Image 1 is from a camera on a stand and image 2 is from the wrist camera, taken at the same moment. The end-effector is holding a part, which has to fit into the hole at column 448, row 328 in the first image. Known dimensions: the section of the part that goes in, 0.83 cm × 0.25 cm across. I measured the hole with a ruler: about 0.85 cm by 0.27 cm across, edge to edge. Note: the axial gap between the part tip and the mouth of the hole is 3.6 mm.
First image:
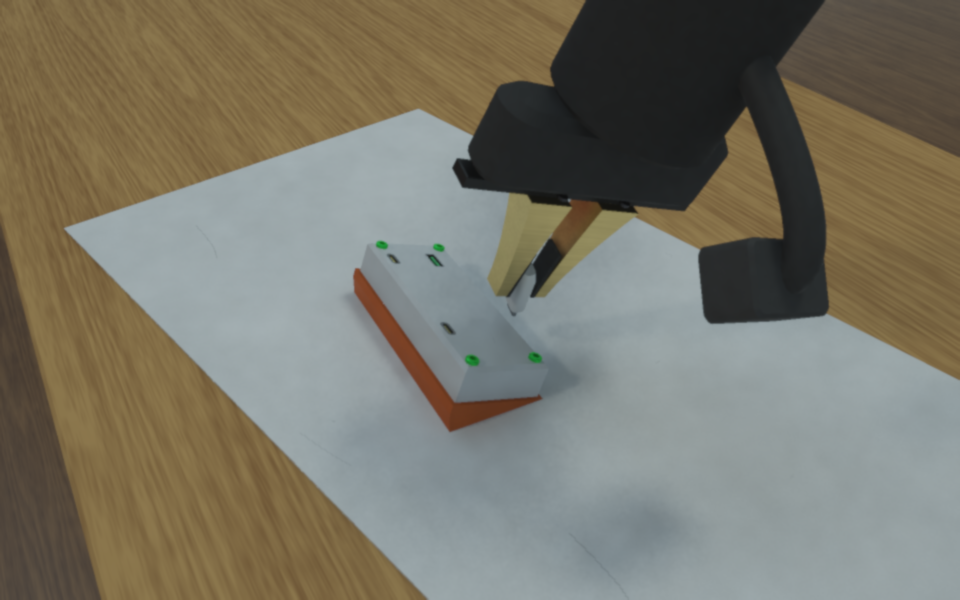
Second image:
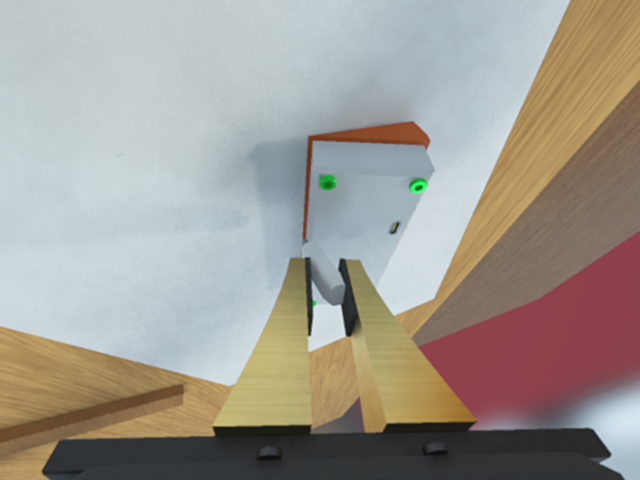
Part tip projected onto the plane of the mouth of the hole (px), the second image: (304, 239)
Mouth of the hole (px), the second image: (394, 228)
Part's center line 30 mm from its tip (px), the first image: (524, 275)

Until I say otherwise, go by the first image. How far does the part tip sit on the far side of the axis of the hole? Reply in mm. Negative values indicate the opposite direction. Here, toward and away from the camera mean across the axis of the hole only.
33.5
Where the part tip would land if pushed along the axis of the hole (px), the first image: (509, 315)
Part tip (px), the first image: (511, 309)
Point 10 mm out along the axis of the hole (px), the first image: (454, 310)
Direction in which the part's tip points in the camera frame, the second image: [-0.36, -0.46, 0.81]
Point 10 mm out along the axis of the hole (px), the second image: (399, 245)
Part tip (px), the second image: (304, 245)

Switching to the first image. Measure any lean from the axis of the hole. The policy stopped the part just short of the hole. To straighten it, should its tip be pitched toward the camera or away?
Its tip should be pitched toward the camera.

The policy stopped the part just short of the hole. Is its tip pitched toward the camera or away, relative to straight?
Its tip is pitched away from the camera.
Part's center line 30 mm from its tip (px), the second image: (330, 284)

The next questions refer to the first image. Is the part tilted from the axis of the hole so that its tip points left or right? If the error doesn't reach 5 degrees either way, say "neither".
neither

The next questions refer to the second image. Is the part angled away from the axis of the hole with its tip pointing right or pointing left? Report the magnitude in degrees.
Left, 23 degrees

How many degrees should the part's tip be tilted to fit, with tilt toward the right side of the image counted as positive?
23°
